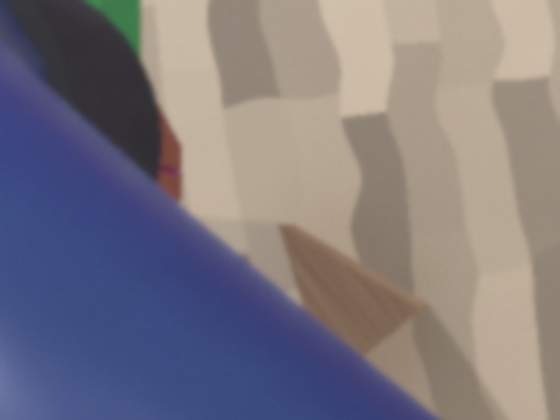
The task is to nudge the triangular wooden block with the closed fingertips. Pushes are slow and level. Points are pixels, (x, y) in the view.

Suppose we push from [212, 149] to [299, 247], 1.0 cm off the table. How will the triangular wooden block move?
It slides along with almost no turn.
